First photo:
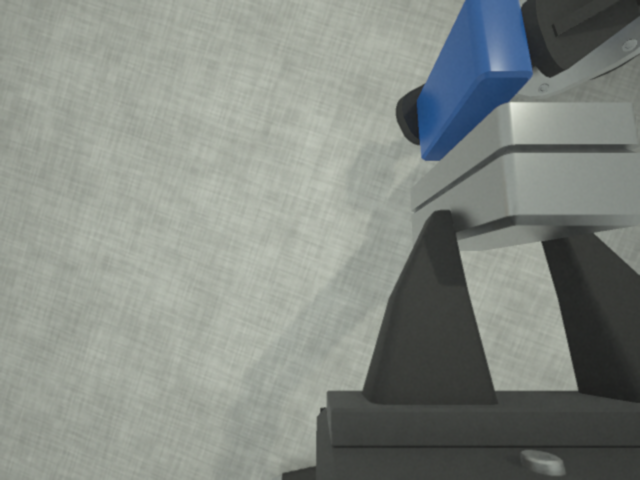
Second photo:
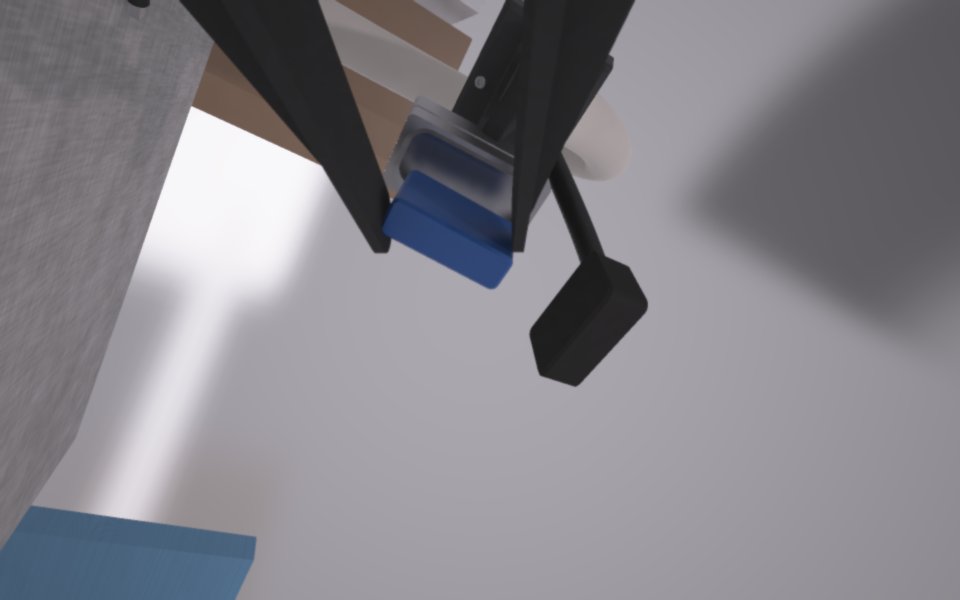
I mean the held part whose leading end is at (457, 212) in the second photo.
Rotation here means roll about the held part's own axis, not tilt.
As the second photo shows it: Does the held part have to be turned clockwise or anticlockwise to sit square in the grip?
Anticlockwise
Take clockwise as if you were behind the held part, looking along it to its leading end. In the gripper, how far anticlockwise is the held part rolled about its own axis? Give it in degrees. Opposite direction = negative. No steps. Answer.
-30
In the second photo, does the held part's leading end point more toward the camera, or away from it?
Away
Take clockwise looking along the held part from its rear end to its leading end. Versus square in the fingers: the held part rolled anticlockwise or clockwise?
Clockwise
